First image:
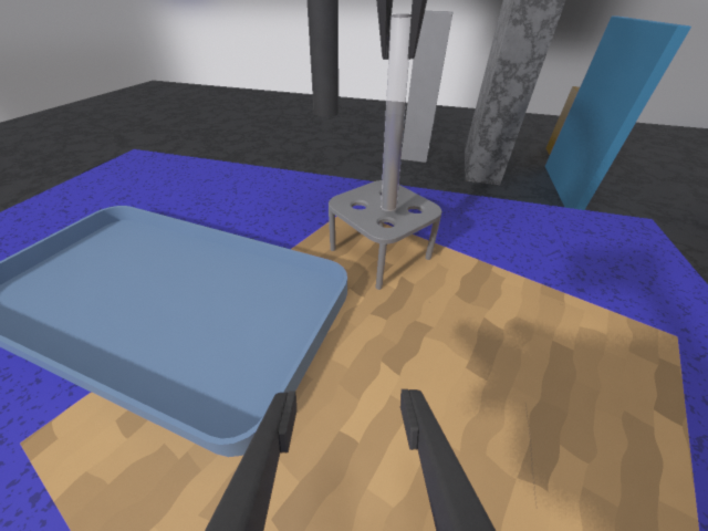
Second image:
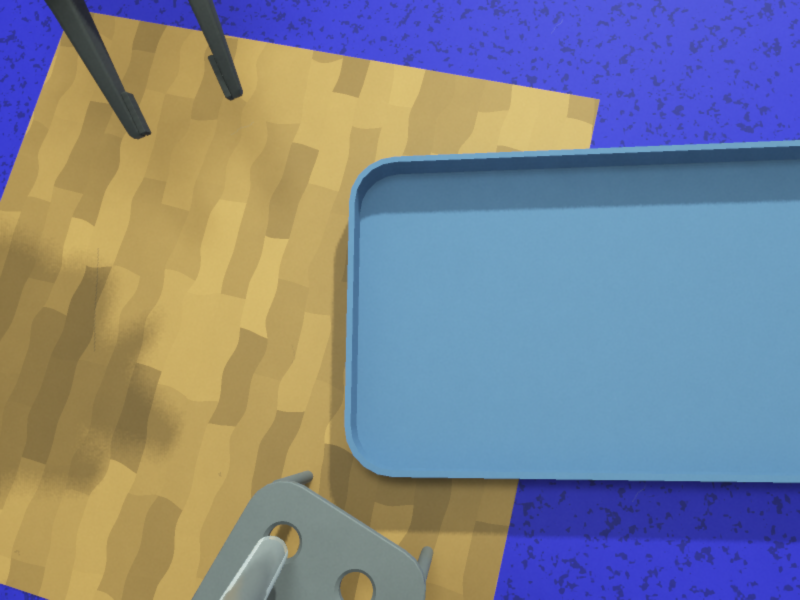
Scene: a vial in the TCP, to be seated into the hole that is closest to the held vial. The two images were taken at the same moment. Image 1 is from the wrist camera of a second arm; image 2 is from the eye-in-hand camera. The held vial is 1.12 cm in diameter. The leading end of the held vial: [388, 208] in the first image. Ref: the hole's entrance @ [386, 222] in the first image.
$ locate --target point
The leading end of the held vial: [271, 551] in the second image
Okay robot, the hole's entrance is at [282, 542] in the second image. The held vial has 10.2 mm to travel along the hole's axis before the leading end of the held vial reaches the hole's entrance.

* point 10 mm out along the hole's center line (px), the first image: [387, 209]
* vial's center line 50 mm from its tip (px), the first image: [394, 129]
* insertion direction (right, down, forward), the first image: [-0.02, 0.75, 0.66]
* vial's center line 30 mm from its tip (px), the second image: [247, 593]
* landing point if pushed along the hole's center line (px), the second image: [280, 545]
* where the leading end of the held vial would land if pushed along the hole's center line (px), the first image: [387, 221]
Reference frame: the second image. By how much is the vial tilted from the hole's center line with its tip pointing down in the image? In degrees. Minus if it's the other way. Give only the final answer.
-10.5
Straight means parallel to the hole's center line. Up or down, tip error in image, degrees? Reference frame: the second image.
Up 10.5°
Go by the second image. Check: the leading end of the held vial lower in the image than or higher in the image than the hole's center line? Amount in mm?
lower, 0.9 mm
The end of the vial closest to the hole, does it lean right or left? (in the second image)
It leans left.
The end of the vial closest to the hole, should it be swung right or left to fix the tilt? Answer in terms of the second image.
It should be swung right.
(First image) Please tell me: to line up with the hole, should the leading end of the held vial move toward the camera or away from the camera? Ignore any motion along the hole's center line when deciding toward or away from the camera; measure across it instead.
toward
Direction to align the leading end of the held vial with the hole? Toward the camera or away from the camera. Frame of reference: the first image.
toward
